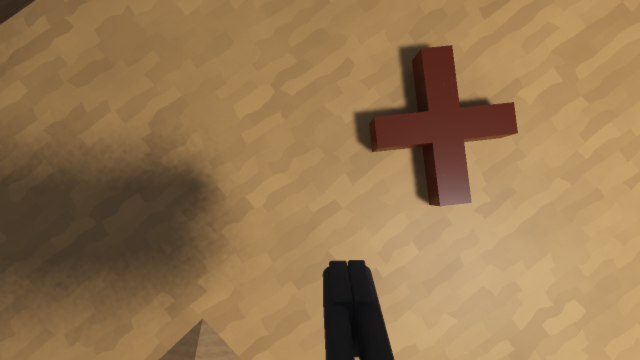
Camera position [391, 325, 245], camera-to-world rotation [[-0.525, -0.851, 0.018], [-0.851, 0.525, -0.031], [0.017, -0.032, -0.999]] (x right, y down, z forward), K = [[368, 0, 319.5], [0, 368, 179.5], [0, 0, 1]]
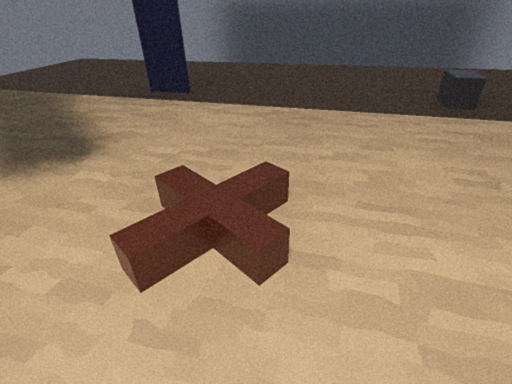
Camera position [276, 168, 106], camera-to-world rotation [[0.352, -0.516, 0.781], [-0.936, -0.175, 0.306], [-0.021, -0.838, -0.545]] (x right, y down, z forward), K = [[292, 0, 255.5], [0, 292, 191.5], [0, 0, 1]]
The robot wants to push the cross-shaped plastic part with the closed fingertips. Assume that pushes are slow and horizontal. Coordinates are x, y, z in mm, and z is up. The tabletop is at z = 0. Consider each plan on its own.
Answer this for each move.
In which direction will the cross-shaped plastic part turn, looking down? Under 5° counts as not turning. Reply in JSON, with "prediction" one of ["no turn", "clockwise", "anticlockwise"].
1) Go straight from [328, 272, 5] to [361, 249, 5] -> {"prediction": "no turn"}
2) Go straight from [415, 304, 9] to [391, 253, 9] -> {"prediction": "no turn"}
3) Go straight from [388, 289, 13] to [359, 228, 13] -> {"prediction": "anticlockwise"}
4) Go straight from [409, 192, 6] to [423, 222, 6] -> {"prediction": "anticlockwise"}
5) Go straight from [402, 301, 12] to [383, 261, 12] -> {"prediction": "anticlockwise"}
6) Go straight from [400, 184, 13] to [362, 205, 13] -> {"prediction": "clockwise"}
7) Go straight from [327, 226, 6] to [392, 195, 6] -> {"prediction": "anticlockwise"}
